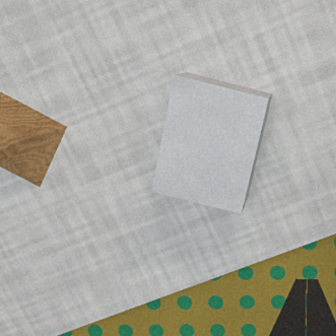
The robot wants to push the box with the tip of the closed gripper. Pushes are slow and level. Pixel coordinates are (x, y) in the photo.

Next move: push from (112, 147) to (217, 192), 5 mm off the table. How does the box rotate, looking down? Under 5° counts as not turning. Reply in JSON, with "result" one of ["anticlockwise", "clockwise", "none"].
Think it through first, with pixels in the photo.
In the photo, it goes mostly right.
The center of mass is at (213, 141). Projected to the push's height, it's at (216, 138).
The push's line passes below the center of mass.
Pushing right, below the center of mass, turns it counterclockwise.
Answer: {"result": "anticlockwise"}
